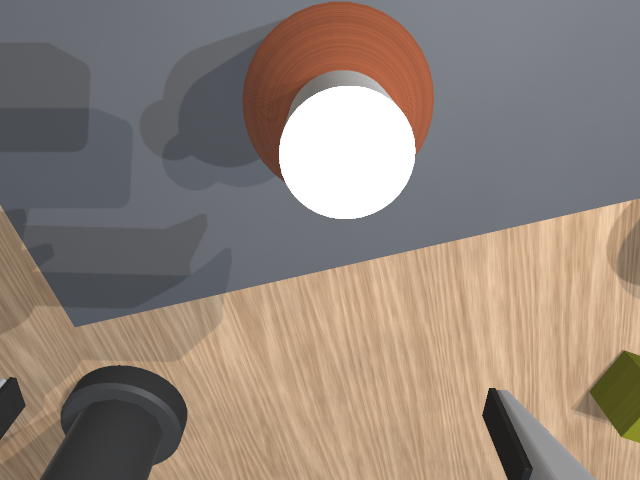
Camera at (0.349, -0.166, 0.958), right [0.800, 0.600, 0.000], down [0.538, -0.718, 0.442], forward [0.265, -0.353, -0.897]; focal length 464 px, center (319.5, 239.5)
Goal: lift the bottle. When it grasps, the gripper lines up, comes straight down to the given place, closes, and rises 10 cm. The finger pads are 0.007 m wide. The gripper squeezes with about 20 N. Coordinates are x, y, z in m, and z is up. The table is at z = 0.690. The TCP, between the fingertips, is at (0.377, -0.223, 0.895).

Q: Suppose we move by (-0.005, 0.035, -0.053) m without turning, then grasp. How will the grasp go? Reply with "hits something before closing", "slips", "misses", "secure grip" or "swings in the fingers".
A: secure grip
